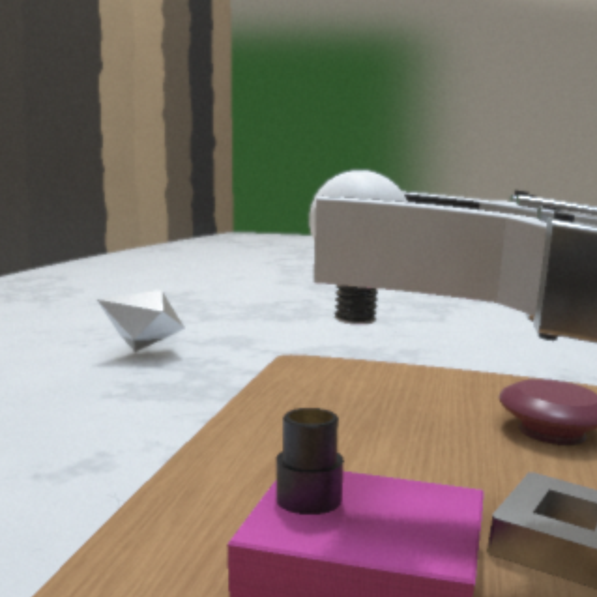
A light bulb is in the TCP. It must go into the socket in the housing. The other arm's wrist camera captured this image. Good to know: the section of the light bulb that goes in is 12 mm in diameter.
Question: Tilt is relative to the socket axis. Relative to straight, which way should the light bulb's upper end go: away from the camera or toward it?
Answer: Its upper end should go away from the camera.
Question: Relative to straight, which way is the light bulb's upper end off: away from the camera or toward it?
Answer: Its upper end is off toward the camera.
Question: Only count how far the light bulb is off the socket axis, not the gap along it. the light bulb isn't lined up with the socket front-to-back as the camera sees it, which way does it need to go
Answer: forward, toward the camera
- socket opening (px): [310, 416]
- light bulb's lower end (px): [355, 319]
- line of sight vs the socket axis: 70°
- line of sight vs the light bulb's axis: 75°
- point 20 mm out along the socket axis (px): [312, 347]
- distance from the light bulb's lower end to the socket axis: 13.0 mm
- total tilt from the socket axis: 4°
